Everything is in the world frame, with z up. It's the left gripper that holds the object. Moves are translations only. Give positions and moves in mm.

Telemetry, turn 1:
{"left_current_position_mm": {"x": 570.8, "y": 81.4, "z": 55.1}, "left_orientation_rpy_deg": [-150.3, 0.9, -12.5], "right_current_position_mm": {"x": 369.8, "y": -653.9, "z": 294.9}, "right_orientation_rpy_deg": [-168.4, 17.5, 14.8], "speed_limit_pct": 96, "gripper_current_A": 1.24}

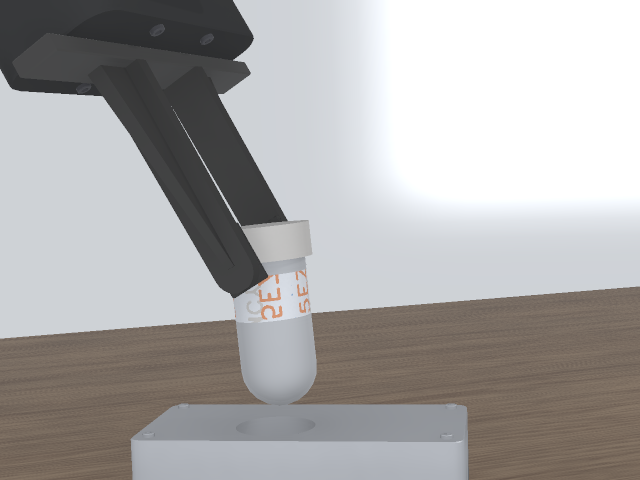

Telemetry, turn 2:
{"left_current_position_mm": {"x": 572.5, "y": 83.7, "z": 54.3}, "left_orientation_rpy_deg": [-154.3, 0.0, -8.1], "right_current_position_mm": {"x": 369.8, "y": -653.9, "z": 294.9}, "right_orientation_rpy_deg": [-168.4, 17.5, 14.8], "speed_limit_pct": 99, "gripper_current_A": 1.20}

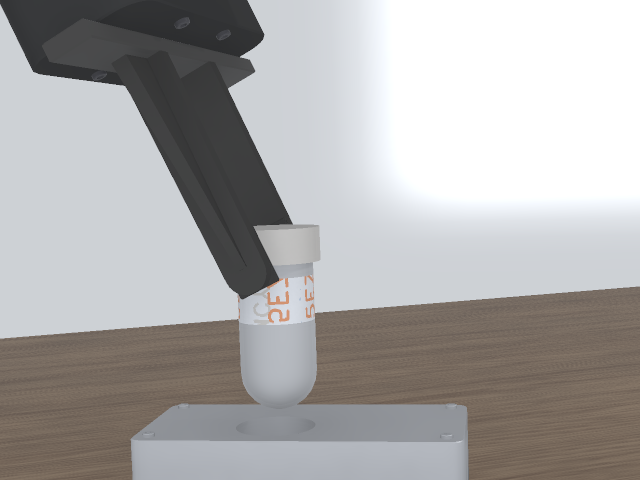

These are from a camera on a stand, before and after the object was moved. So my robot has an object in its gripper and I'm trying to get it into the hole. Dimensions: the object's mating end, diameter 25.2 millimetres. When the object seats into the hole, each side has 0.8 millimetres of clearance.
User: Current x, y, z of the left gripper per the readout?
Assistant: {"x": 572.5, "y": 83.7, "z": 54.3}

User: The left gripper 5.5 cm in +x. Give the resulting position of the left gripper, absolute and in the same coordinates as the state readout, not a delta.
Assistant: {"x": 627.5, "y": 83.7, "z": 54.3}

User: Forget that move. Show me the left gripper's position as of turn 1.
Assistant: {"x": 570.8, "y": 81.4, "z": 55.1}
